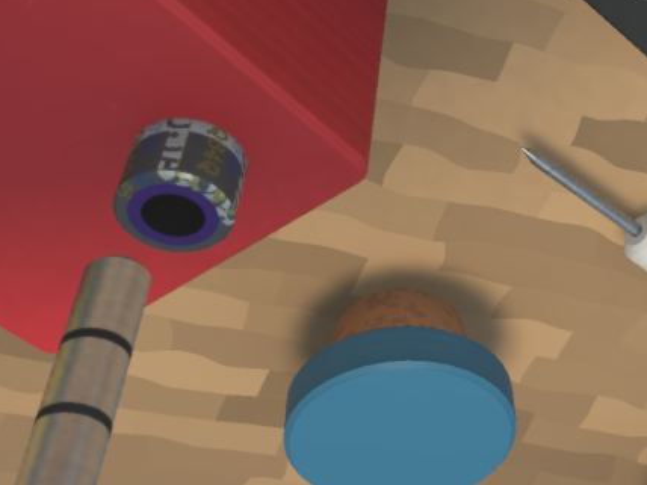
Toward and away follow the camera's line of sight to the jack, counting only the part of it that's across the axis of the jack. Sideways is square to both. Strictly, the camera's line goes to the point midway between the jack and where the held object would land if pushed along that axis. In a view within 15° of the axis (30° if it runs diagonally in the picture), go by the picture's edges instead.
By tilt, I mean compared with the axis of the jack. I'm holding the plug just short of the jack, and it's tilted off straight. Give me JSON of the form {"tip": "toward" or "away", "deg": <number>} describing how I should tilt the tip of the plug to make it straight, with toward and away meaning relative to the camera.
{"tip": "away", "deg": 2}
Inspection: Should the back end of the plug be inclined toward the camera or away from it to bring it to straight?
The back end should be inclined 2° toward the camera.
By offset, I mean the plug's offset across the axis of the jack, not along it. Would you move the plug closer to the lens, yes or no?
No
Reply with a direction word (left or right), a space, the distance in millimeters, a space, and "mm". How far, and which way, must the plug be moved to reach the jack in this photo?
right 3 mm
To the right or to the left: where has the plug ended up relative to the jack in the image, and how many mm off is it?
To the left, 3 mm
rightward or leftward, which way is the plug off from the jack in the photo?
leftward
